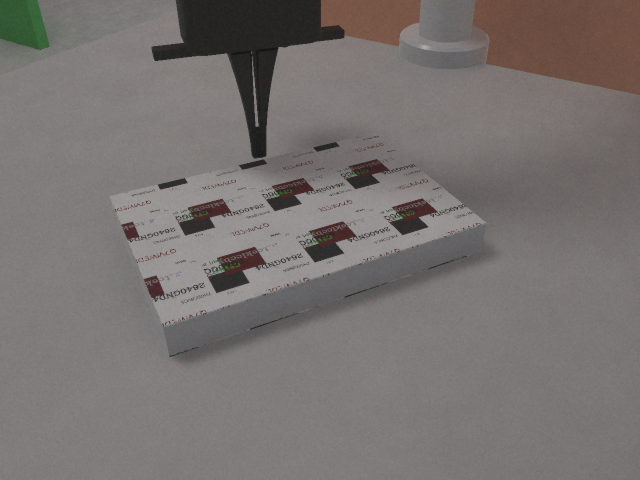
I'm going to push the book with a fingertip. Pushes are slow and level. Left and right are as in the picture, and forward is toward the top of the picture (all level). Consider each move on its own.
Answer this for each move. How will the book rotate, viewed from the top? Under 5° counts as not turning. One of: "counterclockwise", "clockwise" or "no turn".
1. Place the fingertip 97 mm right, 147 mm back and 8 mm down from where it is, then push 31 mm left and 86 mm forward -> counterclockwise
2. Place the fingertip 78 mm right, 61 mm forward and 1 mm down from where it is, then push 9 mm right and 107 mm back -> clockwise
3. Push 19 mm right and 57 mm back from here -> no turn
